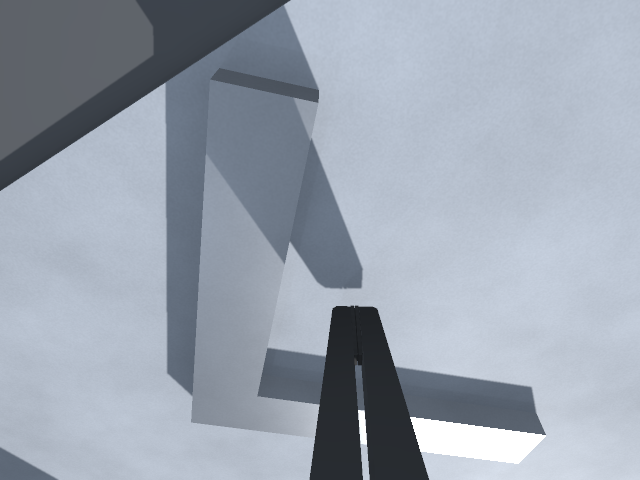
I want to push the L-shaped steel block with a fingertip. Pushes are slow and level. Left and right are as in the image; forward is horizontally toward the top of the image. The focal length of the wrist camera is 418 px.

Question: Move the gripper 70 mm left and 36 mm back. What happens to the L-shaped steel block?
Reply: It slides, and turns counterclockwise by about 25° (seen from above).
